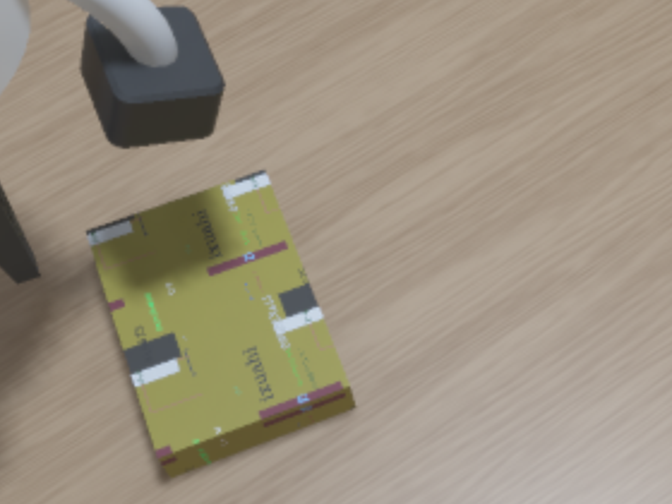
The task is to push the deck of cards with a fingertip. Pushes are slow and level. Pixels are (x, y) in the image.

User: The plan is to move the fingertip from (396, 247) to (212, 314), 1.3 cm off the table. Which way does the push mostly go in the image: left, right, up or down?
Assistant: left

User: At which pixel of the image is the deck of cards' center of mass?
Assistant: (219, 318)

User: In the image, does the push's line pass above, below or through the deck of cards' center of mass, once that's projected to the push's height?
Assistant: Through it

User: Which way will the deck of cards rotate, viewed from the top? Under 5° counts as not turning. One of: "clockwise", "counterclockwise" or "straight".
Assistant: straight
